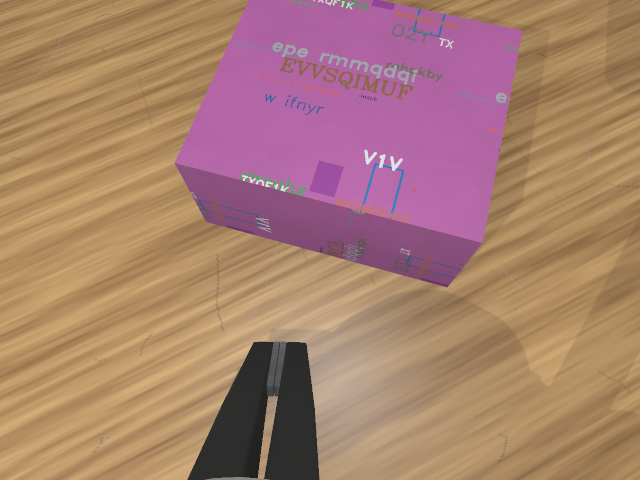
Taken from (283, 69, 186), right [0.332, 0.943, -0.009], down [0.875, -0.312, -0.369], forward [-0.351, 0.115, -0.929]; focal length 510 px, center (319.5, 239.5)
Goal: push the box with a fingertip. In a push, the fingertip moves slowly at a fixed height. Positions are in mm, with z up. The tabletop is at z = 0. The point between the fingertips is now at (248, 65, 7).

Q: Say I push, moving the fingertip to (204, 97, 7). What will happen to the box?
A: It slides along with almost no turn.

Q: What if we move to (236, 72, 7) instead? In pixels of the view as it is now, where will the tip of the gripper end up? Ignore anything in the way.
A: (288, 306)
